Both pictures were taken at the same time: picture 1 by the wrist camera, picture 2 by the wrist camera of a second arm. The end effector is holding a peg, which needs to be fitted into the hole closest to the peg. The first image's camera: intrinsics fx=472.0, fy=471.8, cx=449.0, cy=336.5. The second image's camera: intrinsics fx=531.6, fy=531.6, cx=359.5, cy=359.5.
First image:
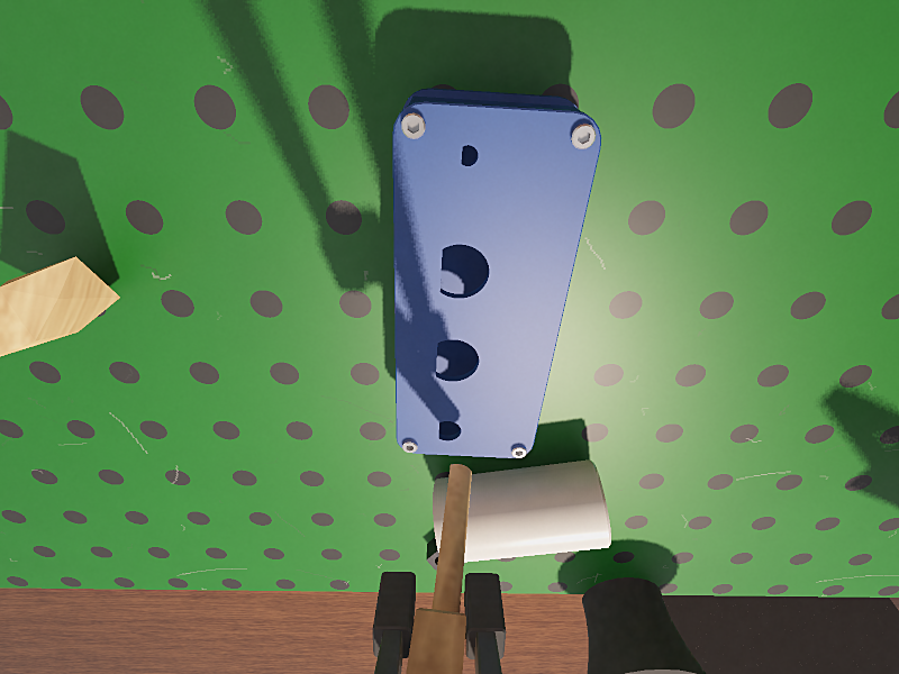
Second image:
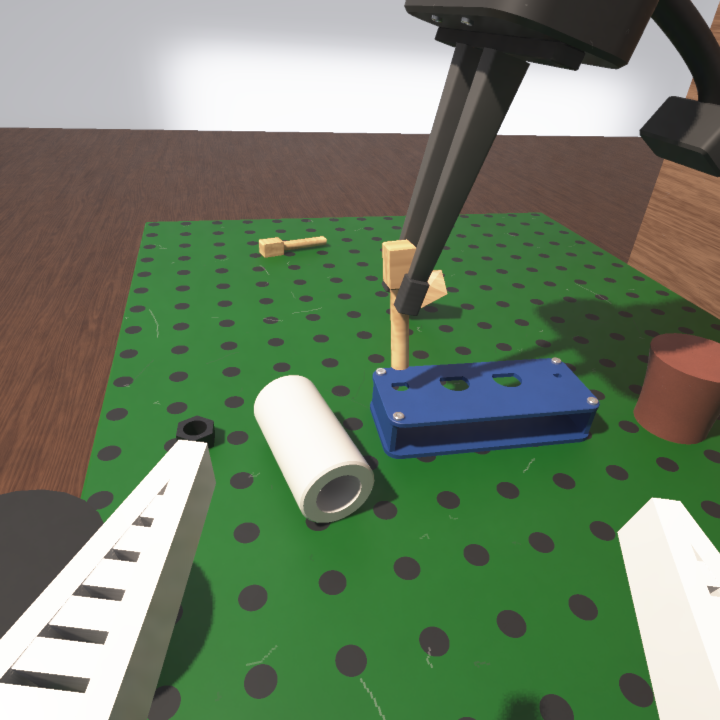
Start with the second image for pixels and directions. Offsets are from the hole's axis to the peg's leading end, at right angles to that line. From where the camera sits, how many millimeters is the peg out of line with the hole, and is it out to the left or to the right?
1.3 mm, to the left

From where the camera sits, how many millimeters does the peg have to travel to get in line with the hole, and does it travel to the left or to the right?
1.3 mm, to the right

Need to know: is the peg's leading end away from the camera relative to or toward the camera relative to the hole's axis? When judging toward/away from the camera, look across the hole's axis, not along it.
Toward

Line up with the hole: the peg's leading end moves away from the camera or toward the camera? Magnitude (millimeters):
5.0 mm away

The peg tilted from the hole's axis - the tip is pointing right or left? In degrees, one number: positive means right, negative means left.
+6.3

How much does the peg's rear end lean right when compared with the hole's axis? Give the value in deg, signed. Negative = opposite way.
-6.3

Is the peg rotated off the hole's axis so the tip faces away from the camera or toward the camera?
Toward

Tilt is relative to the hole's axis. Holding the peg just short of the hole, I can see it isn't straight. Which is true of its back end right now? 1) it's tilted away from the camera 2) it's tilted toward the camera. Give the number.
1
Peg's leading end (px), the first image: [458, 471]
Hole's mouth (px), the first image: [447, 431]
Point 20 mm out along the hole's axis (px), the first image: [446, 472]
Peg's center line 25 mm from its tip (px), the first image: [450, 538]
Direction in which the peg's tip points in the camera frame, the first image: [0.11, -0.63, 0.77]
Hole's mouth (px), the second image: [400, 385]
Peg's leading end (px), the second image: [400, 366]
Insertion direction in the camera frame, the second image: [-0.06, 0.84, 0.54]
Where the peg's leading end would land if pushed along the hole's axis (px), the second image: [397, 390]
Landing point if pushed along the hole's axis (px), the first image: [458, 436]

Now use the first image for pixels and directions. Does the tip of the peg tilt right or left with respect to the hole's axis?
Right
